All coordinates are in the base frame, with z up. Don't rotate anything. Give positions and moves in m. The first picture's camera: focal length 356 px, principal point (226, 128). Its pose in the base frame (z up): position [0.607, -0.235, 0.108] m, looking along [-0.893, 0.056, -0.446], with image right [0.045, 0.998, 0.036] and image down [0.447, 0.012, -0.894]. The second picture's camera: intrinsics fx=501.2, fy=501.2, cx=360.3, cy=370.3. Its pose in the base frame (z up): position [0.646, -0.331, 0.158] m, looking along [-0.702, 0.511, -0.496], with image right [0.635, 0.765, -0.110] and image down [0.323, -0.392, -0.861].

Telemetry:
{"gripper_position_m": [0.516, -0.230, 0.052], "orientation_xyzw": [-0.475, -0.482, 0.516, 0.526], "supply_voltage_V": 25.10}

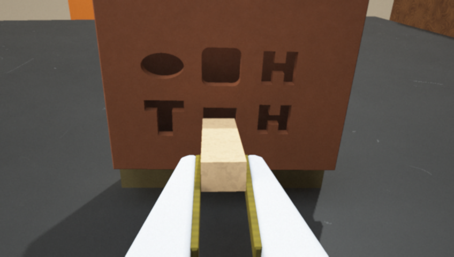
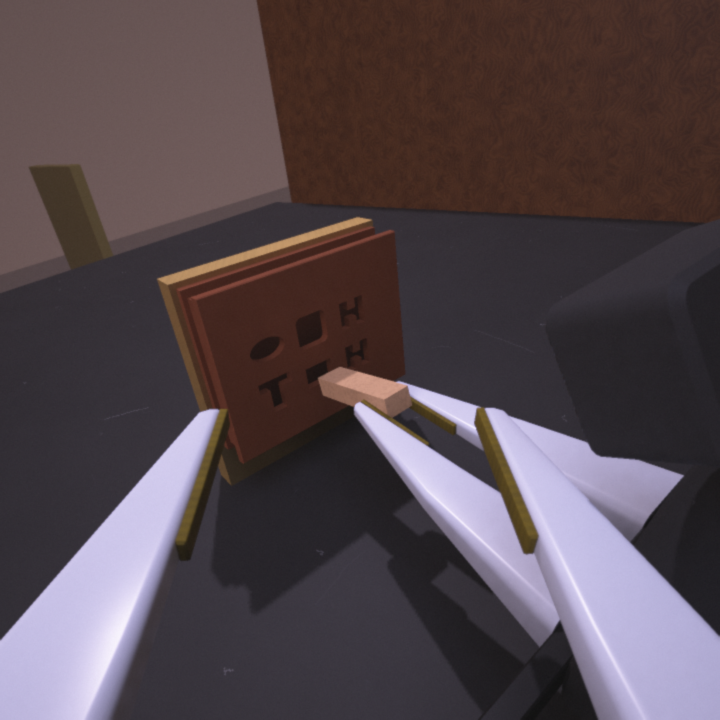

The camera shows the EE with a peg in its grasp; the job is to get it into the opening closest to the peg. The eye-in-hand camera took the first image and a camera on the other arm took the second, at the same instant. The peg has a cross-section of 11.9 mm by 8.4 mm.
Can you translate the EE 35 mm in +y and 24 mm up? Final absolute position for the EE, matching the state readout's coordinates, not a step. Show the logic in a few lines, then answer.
Now at [0.516, -0.230, 0.052]
Move by [0.000, 0.035, 0.024]
x: 0.516 + 0.000 = 0.516
y: -0.230 + 0.035 = -0.195
z: 0.052 + 0.024 = 0.076
Answer: [0.516, -0.195, 0.076]

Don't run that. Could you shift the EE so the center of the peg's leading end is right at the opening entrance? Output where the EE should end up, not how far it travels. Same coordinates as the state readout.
[0.506, -0.229, 0.052]
